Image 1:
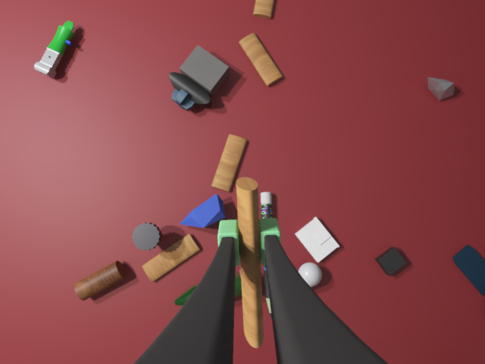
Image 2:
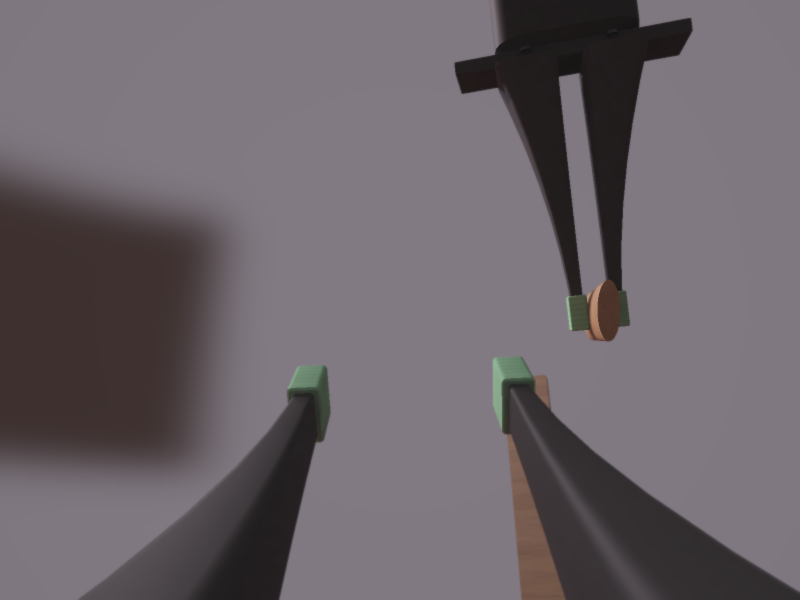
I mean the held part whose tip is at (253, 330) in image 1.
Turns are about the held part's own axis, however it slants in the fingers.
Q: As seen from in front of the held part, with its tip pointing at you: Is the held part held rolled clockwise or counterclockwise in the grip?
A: Clockwise

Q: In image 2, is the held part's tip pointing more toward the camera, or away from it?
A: Toward

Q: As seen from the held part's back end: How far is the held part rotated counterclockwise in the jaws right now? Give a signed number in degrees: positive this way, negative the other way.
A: +6

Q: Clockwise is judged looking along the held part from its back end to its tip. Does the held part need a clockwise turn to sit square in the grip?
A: Yes

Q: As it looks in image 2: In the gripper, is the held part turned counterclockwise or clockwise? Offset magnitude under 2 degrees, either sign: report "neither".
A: Clockwise
